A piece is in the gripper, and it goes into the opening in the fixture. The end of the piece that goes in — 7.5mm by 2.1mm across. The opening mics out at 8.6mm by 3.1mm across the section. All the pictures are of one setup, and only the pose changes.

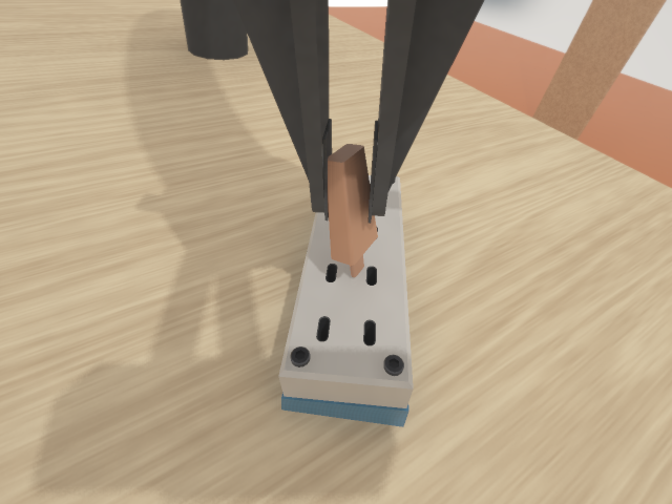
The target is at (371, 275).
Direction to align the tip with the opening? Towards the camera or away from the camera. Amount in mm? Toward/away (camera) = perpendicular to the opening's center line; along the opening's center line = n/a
0.7 mm towards
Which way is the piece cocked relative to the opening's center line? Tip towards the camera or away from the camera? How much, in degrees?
6° towards
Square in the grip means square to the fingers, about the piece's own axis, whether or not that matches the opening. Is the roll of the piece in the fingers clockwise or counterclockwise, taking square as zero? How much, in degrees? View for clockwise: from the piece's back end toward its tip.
27° clockwise
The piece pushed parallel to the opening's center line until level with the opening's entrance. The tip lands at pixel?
(357, 272)
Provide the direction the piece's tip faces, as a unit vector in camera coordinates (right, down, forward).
[0.11, 0.80, 0.59]

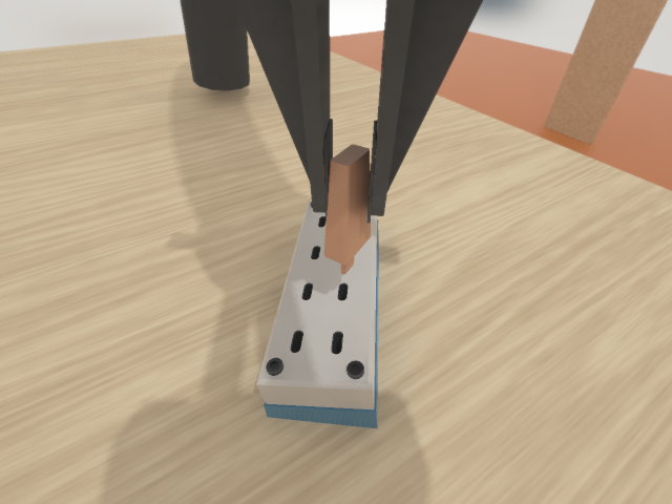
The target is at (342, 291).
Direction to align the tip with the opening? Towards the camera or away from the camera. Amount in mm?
2.9 mm away
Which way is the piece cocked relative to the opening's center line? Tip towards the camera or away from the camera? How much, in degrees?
1° away
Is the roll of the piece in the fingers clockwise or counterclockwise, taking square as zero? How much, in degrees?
27° clockwise
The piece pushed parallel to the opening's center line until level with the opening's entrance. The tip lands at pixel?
(350, 296)
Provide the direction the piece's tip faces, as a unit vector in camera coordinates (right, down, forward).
[0.00, 0.76, 0.65]
